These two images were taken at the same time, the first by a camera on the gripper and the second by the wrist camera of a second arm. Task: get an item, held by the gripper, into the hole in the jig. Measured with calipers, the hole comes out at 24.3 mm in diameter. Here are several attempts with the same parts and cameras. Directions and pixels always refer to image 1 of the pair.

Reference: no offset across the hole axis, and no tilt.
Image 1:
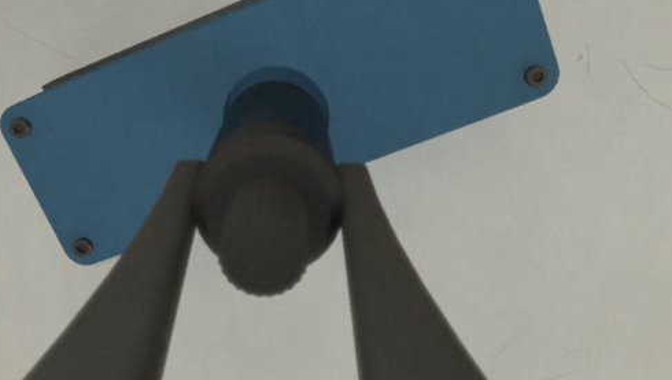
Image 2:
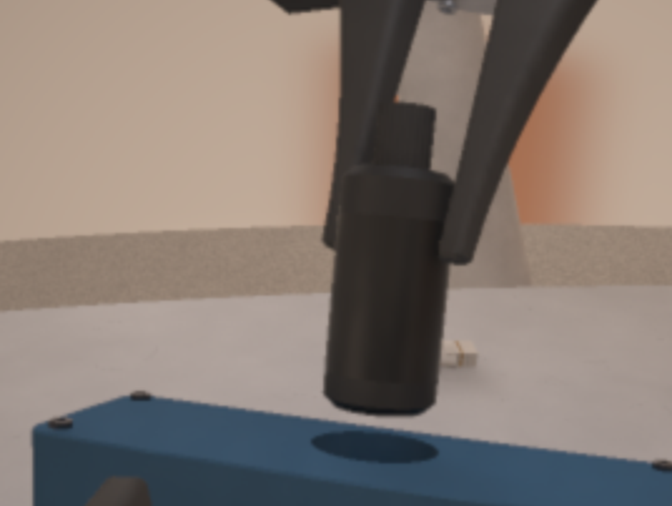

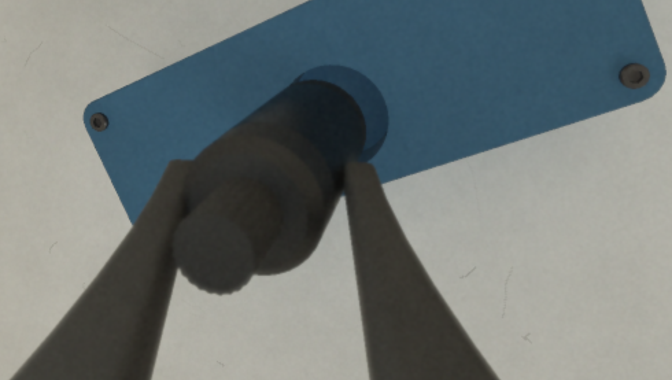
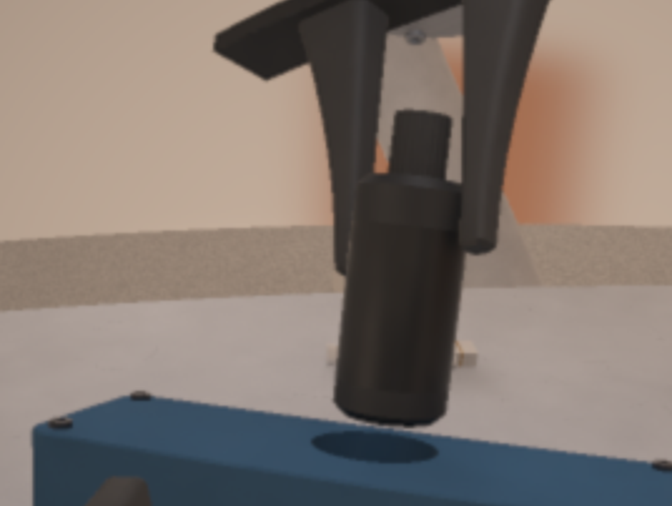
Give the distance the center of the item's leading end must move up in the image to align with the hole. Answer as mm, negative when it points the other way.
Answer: 0.4
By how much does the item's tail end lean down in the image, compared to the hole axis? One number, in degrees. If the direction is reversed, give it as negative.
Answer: 0.5
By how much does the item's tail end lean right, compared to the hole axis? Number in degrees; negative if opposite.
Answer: -1.0
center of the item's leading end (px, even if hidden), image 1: (317,127)
